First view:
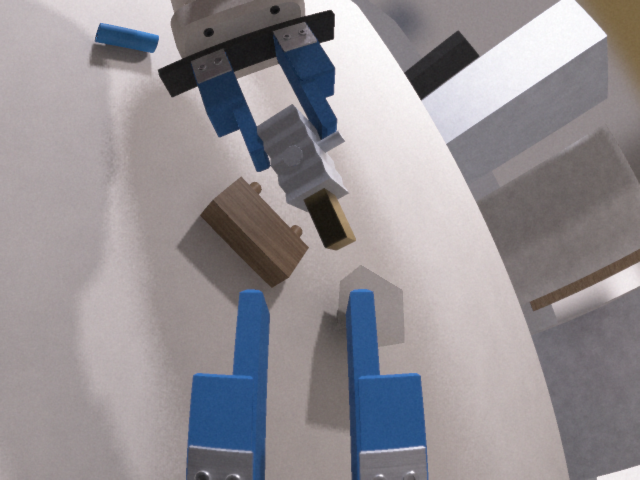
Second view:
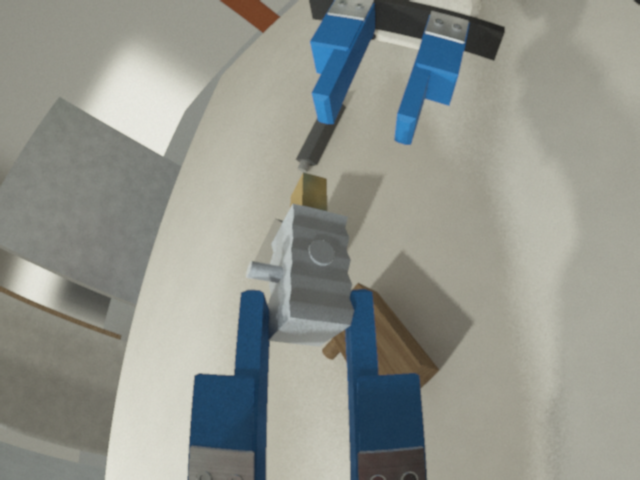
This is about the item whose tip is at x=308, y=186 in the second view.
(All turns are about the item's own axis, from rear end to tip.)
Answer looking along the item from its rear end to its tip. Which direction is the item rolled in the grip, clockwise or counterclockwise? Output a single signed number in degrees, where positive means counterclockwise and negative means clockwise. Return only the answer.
-22
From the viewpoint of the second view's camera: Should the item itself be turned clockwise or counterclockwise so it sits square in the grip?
counterclockwise
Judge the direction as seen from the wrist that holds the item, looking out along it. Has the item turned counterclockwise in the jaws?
no
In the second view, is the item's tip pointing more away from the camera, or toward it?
away
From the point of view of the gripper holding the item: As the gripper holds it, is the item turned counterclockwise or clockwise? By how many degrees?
clockwise, 22°
